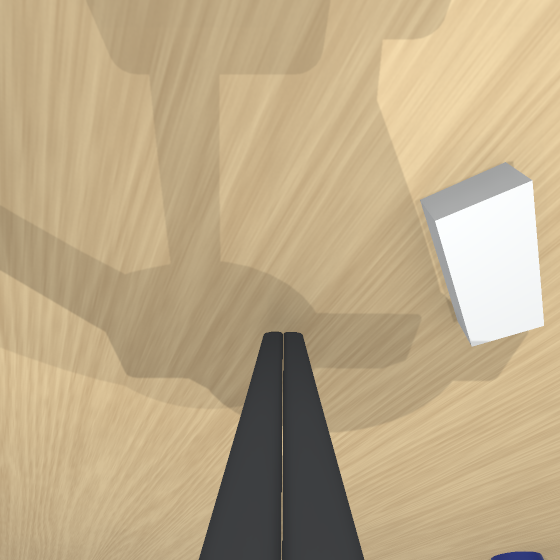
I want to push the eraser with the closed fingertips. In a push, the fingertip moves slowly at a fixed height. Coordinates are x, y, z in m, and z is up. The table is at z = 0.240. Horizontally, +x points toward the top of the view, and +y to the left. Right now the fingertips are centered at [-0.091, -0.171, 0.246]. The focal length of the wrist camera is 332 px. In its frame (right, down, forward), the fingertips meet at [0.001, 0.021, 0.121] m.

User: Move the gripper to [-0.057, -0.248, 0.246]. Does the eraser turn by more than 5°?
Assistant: Yes

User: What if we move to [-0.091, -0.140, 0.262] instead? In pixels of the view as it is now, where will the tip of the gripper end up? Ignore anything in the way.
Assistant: [189, 375]

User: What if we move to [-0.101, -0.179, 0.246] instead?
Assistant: [302, 356]
